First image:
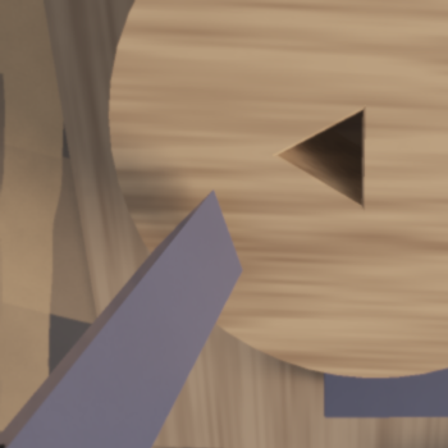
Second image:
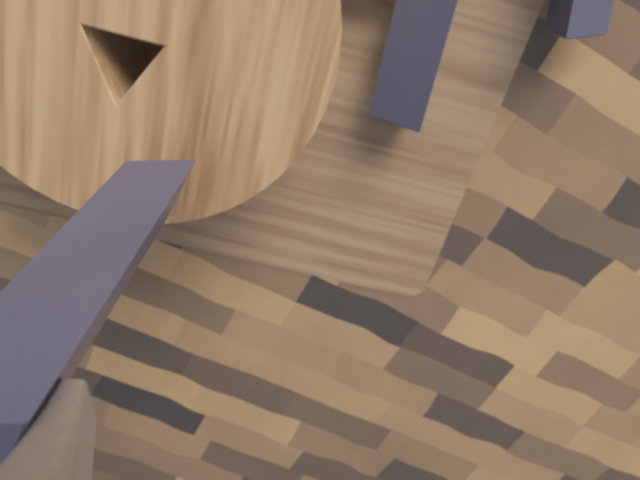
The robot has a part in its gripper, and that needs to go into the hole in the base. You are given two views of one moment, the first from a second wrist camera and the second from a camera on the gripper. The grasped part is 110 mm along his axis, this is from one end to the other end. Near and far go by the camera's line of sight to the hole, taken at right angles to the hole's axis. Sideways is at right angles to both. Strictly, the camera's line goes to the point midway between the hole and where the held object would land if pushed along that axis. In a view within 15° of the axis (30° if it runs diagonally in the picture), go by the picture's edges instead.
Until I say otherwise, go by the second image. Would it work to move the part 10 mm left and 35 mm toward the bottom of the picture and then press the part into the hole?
Not yet. That move goes the wrong way. Roll the part 15° clockwise, as seen from its tail end. Shift the part 10 mm left and 35 mm toward the top of the picture. Then guide it straight in.

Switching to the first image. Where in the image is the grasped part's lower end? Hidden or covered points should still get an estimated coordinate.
(205, 235)

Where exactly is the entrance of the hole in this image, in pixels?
(333, 158)

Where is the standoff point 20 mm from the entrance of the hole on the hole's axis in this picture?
(325, 183)

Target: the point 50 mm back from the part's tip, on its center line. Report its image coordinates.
(137, 331)

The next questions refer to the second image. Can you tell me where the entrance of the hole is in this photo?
(120, 59)

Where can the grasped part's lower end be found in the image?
(164, 178)

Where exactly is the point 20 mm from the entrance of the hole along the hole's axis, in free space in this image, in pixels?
(97, 73)

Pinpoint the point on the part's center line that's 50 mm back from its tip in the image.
(109, 254)

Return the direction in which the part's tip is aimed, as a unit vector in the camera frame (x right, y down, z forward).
[0.02, -0.46, 0.89]

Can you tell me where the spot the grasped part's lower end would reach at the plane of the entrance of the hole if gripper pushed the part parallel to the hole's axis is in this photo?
(169, 170)

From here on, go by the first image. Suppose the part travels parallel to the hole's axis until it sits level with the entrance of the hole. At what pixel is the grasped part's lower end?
(212, 224)
